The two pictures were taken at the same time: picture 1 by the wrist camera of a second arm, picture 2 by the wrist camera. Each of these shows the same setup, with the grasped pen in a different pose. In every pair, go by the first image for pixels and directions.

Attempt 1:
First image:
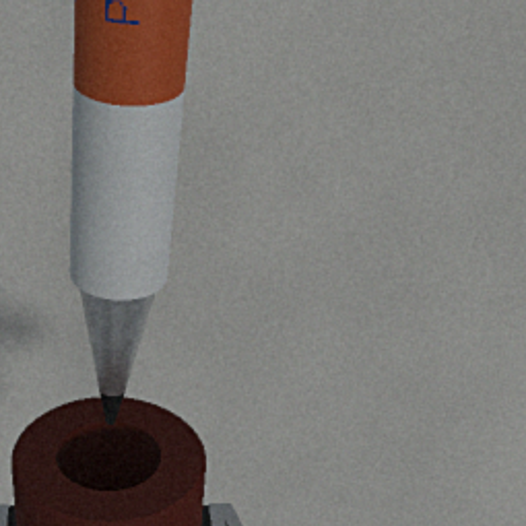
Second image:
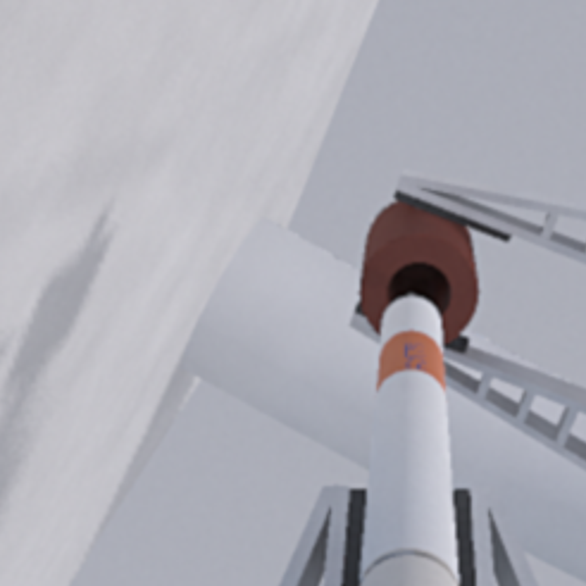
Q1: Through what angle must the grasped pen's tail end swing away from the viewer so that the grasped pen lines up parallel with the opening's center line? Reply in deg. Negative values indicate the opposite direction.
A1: -1

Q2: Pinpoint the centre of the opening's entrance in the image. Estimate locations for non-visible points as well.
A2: (108, 454)

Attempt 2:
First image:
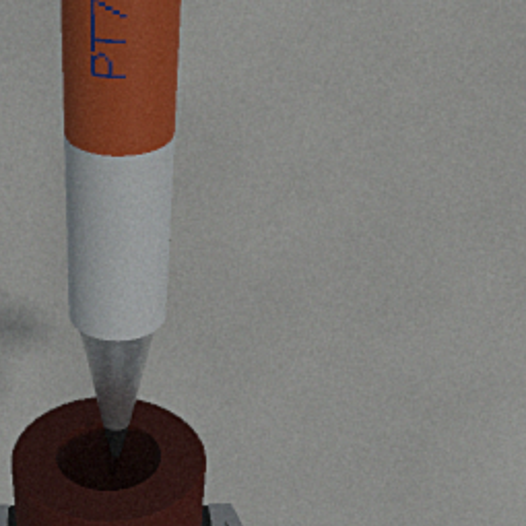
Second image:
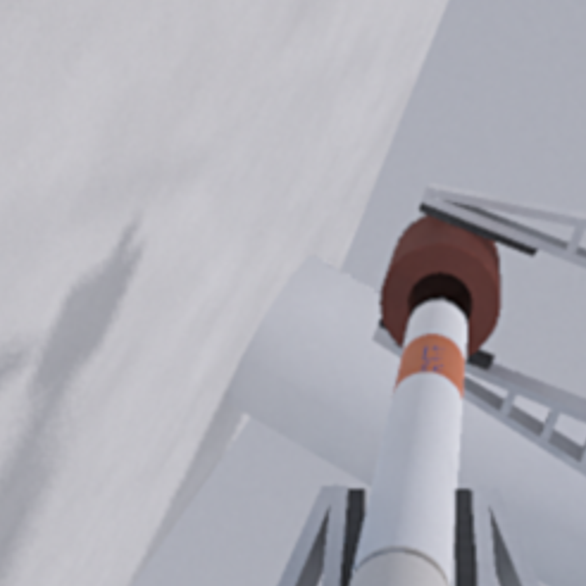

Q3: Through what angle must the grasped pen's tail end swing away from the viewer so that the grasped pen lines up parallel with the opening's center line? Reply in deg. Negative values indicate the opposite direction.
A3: 0

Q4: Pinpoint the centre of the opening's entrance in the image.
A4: (108, 454)
